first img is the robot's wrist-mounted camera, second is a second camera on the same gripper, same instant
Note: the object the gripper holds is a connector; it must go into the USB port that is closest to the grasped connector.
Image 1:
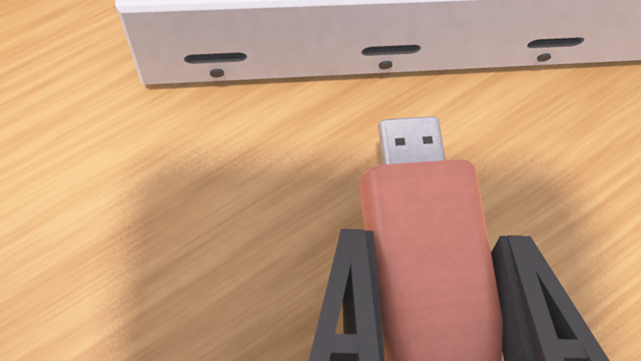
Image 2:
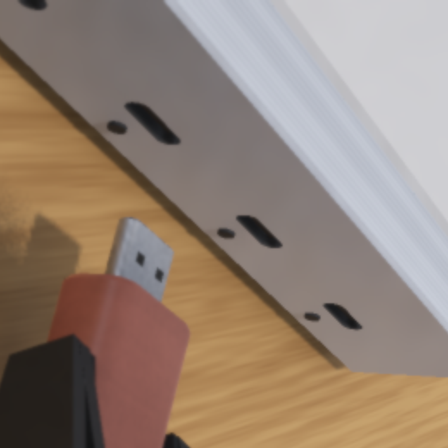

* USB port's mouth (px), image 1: (391,50)
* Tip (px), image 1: (408,120)
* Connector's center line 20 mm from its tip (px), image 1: (430,271)
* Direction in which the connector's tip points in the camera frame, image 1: [-0.10, -0.95, 0.29]
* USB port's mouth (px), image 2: (152,124)
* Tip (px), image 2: (147,234)
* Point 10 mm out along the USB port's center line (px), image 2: (128,218)
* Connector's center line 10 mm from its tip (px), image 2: (121,332)
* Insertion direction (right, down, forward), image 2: [0.25, -0.95, 0.17]
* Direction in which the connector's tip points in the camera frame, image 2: [0.25, -0.95, 0.17]
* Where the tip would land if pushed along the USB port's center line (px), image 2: (175,123)
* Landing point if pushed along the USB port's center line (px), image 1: (396,41)
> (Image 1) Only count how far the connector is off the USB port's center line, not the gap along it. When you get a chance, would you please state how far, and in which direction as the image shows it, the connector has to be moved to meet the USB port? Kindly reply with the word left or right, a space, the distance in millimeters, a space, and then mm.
left 0.9 mm
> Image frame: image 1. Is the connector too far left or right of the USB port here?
right
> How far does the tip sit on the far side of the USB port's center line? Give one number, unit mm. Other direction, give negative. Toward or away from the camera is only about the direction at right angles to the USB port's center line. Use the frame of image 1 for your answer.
-2.4
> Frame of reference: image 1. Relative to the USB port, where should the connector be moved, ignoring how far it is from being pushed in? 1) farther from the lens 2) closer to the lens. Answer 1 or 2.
1
